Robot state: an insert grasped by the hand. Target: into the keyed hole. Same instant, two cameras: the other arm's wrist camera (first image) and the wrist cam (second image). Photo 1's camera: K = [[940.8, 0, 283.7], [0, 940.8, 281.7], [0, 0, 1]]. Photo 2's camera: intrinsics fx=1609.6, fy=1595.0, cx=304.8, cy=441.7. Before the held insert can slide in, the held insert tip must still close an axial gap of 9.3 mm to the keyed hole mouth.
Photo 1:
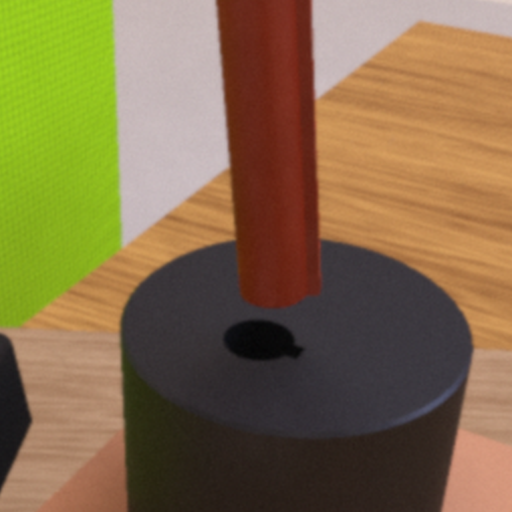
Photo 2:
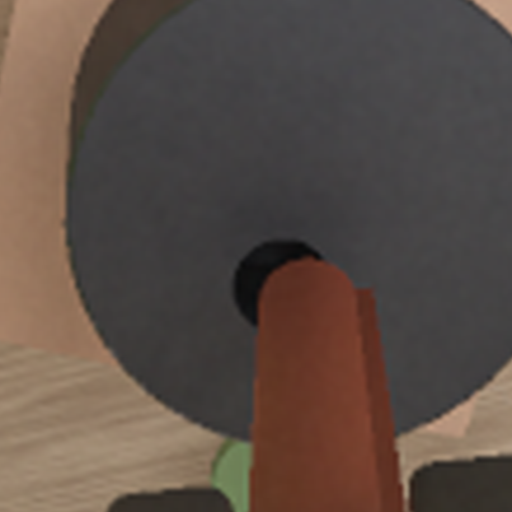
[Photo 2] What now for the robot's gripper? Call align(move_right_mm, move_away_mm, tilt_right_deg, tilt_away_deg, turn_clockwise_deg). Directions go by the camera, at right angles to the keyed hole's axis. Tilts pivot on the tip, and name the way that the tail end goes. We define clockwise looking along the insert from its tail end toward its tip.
align(-2.2, 0.2, 6, 3, 22)
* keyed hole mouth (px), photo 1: [259, 339]
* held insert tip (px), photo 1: [274, 291]
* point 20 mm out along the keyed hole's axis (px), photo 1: [264, 235]
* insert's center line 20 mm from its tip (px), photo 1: [267, 178]
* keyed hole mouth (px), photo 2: [282, 286]
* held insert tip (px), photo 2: [308, 305]
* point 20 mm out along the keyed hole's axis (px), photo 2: [301, 346]
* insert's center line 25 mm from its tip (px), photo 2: [311, 385]
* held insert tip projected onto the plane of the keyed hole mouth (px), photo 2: [299, 279]
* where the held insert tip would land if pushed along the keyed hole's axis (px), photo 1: [272, 338]

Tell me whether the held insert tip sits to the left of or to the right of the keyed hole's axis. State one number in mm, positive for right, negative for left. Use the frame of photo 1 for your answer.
2
